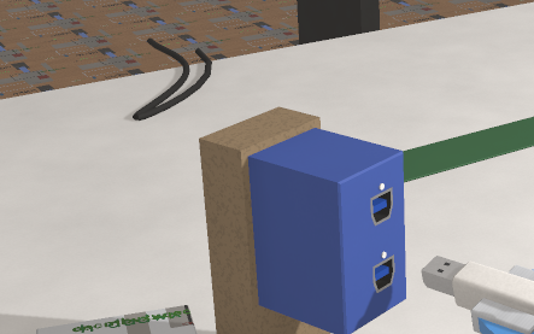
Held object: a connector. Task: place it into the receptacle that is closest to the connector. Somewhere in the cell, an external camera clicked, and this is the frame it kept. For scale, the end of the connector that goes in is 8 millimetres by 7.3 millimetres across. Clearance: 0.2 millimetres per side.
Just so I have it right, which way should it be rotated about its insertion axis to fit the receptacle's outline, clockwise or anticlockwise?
Clockwise

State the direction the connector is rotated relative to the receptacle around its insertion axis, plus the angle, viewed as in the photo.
counterclockwise, 12°

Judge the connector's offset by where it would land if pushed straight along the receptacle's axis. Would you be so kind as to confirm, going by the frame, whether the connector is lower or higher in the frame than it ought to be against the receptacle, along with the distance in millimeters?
Higher, 5.1 mm

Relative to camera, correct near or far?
Near

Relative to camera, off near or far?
Far
